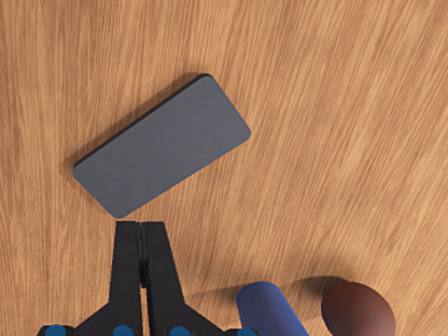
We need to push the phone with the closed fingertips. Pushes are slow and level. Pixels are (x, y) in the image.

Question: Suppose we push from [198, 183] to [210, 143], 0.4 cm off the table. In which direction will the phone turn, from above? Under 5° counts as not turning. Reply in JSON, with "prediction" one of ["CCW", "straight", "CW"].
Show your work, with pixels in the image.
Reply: In the image, it goes mostly up.
The center of mass is at [158, 151].
The push's line passes right of the center of mass.
Pushing up, right of the center of mass, turns it counterclockwise.
Answer: {"prediction": "CCW"}
